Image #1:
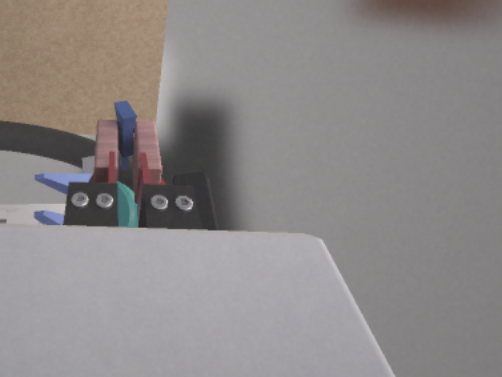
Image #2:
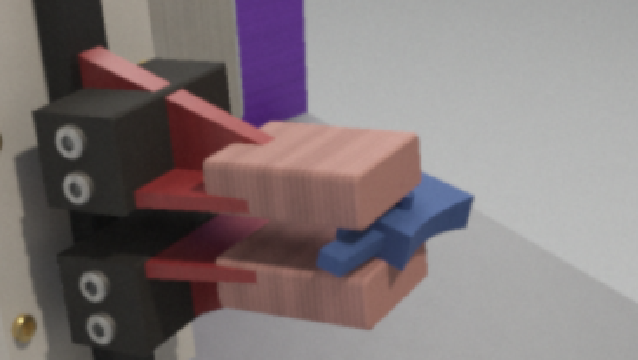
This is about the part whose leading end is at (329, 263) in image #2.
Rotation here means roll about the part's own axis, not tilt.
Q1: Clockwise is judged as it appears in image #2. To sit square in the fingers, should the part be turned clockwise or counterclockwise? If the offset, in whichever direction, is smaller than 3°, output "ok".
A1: counterclockwise
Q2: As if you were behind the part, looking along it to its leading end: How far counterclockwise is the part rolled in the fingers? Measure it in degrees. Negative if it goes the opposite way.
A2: 17
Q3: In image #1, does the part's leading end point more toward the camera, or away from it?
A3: away
